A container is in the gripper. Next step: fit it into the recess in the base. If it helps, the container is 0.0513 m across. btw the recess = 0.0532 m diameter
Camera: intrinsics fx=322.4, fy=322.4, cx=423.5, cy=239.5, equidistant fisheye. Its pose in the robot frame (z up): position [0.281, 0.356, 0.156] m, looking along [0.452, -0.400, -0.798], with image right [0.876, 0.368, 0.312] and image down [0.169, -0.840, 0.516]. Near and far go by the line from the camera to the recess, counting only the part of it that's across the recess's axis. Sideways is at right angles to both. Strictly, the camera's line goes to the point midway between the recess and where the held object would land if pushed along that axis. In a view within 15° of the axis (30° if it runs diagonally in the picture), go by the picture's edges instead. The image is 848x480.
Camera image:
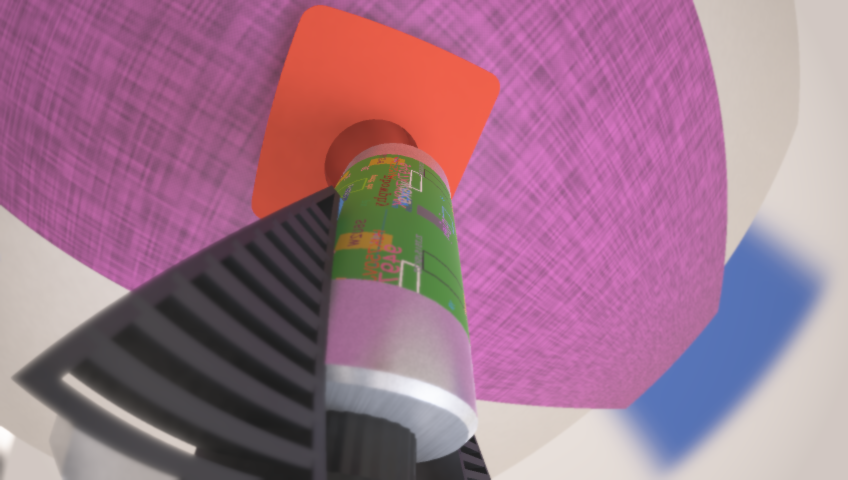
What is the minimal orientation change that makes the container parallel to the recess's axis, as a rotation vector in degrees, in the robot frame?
[-9, 16, 0]

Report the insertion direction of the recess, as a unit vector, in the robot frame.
[0.00, 0.00, -1.00]

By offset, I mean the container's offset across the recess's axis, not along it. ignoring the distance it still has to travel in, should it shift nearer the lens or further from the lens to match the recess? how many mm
nearer the lens, 5.2 mm

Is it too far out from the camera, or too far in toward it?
Too far out from the camera, 5.2 mm.

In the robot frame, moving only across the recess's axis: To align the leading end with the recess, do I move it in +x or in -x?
-x

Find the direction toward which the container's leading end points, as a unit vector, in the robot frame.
[0.28, 0.15, -0.95]

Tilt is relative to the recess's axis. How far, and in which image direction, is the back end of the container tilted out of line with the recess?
18° to the left

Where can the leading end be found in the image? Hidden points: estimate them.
(394, 194)

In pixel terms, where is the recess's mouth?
(373, 167)

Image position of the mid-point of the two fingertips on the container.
(380, 265)

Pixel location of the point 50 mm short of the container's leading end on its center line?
(382, 261)

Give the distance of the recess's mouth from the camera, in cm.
17.6 cm

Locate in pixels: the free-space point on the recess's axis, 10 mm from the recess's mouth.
(376, 173)

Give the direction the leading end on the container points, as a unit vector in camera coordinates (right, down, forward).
[0.01, -0.57, 0.82]

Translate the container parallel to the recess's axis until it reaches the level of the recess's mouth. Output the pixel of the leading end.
(381, 172)

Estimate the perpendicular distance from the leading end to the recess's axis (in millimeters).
5.8 mm
